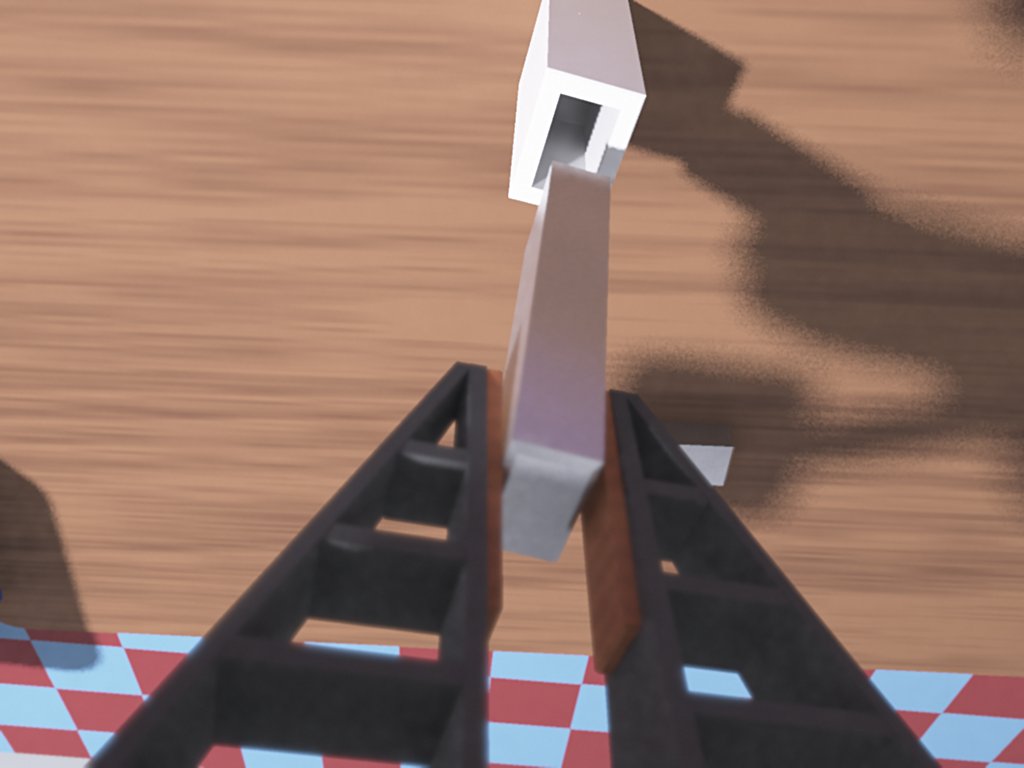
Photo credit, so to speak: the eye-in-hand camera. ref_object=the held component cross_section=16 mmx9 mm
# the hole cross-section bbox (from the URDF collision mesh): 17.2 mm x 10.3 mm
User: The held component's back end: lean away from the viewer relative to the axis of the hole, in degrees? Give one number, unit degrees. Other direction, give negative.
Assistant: -1
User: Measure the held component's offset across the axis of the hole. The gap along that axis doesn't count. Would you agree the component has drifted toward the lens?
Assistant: No
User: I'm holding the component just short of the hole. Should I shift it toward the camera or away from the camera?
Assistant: I should shift it toward the camera.
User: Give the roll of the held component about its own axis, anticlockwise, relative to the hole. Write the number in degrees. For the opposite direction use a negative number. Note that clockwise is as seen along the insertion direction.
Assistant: 1
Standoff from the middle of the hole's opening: 14.7 mm
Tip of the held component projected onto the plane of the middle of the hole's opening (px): (566, 168)
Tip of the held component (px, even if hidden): (566, 212)
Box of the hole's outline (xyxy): [530, 92, 621, 202]
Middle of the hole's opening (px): (574, 149)
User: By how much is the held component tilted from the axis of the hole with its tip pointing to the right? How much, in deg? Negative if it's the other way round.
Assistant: 3
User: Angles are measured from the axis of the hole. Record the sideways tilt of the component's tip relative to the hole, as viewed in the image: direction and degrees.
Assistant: Right, 3°
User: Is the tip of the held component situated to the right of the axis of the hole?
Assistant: No
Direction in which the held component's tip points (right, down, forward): [0.10, -0.64, 0.76]
